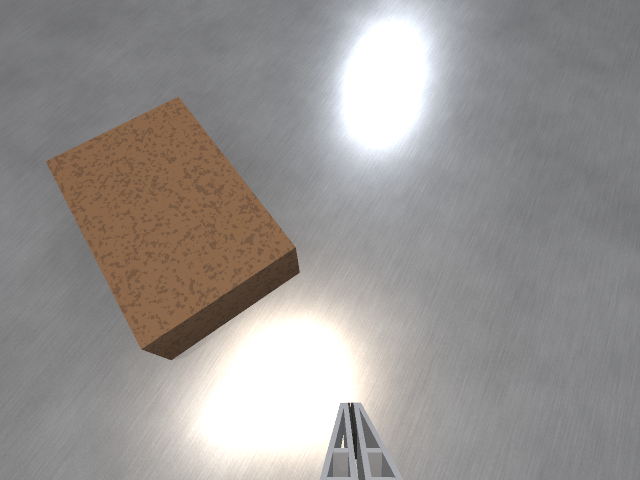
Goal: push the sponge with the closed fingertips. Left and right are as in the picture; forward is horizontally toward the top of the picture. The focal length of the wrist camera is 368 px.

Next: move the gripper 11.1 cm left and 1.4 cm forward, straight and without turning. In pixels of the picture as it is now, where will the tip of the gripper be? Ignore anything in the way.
[64, 373]

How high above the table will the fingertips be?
2.1 cm

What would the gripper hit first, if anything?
Nothing

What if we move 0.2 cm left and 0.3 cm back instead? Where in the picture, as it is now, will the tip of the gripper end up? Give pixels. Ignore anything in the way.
[344, 423]
